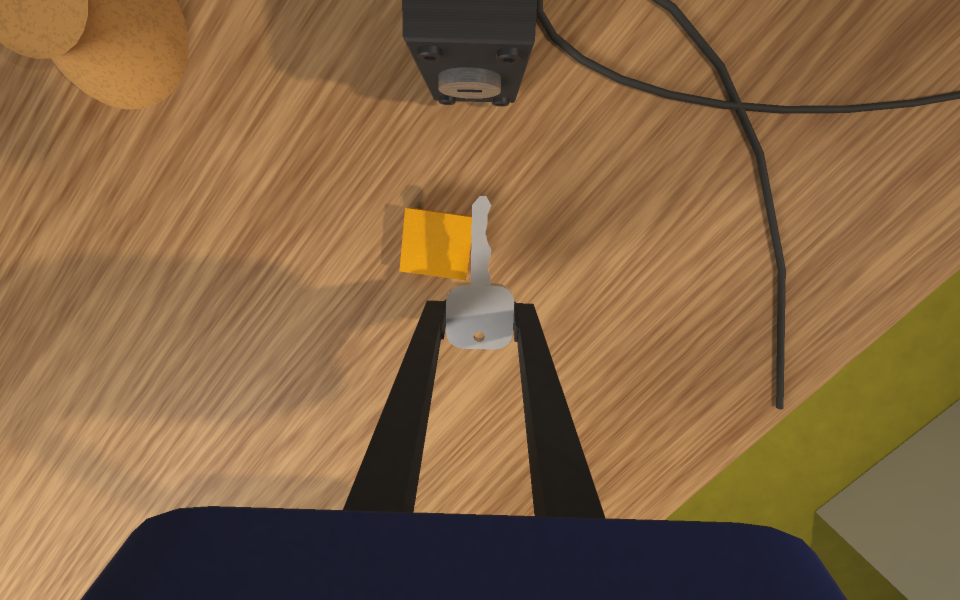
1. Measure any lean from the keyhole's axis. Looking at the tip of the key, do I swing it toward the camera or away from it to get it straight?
Away

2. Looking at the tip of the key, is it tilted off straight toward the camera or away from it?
Toward

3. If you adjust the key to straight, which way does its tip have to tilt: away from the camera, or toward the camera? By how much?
Away from the camera, 2 degrees

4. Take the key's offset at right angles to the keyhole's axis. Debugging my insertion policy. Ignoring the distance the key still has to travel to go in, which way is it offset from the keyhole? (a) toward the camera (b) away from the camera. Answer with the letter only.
b

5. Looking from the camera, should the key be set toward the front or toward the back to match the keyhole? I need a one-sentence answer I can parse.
It should be set toward the front.

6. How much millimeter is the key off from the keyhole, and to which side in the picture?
5.0 mm to the right
